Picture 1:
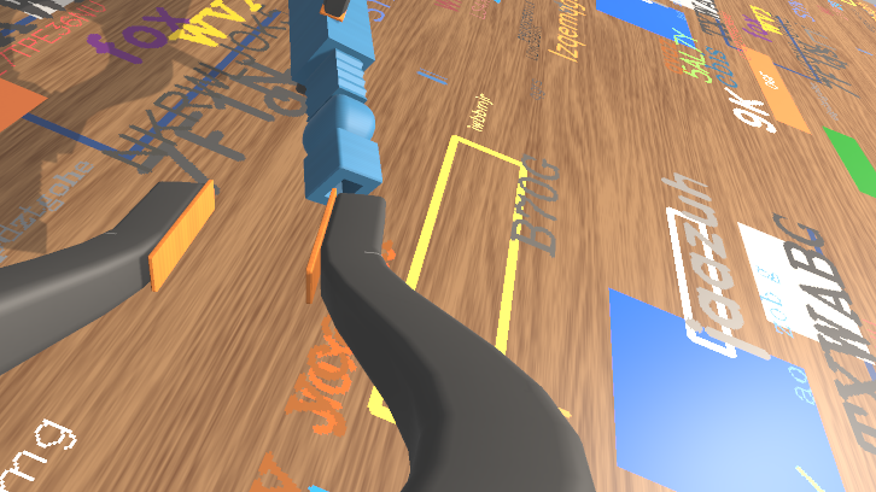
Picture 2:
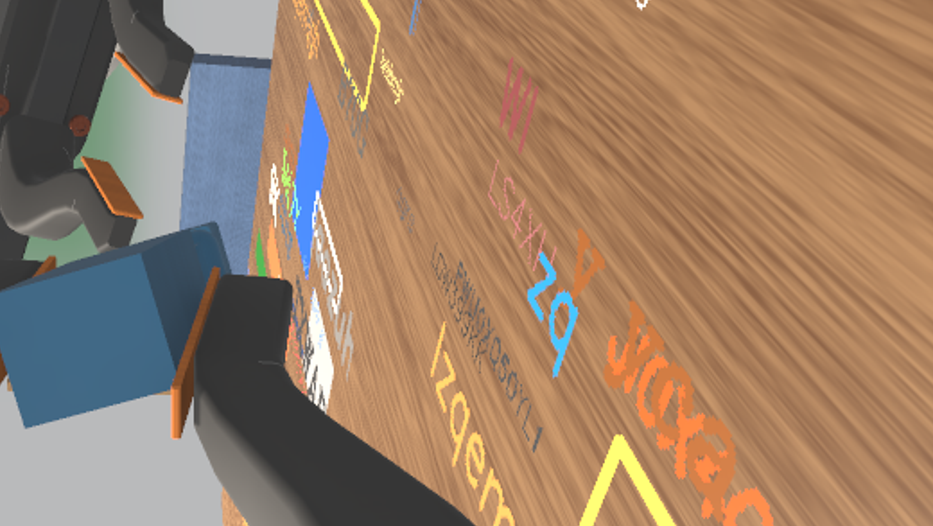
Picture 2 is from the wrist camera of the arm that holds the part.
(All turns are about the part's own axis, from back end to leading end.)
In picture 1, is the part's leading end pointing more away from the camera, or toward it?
Toward
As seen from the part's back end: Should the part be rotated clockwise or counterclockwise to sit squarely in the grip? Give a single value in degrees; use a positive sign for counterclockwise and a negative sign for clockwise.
-19.5
